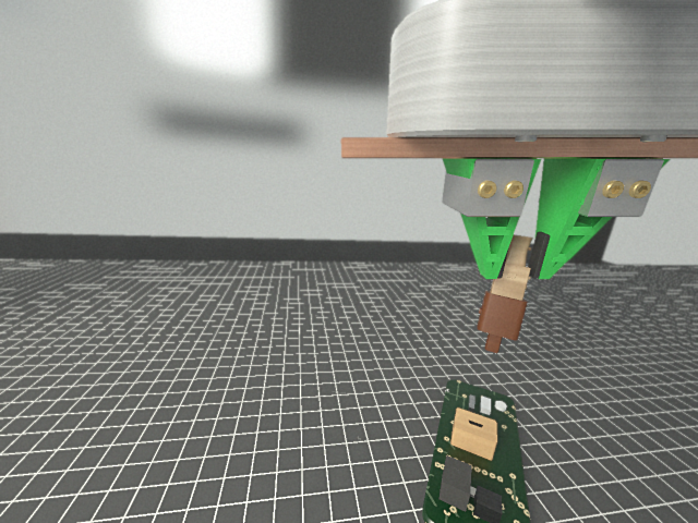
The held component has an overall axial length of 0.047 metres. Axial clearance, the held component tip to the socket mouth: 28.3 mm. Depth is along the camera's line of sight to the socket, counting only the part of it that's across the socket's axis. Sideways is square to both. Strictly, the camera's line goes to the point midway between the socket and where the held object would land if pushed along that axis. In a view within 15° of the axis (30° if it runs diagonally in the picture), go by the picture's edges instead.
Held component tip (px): (491, 351)
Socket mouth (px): (475, 424)
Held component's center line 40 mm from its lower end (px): (516, 253)
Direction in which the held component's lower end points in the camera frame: [-0.19, 0.98, 0.10]
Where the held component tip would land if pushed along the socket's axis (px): (477, 407)
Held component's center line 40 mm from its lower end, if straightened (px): (514, 255)

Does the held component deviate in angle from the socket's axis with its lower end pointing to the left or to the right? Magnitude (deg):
Left, 1°

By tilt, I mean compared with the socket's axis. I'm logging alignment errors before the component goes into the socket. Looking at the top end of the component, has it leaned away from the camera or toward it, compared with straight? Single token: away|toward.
away

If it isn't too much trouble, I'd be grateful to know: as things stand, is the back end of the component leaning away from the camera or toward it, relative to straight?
Away

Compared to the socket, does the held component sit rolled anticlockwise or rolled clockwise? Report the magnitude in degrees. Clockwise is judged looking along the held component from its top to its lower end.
Hard to tell from this view: probably between 14° clockwise and 15° anticlockwise. I'd look again from closer, or from another side.

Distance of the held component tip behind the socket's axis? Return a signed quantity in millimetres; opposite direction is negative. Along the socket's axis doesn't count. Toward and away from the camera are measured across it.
10
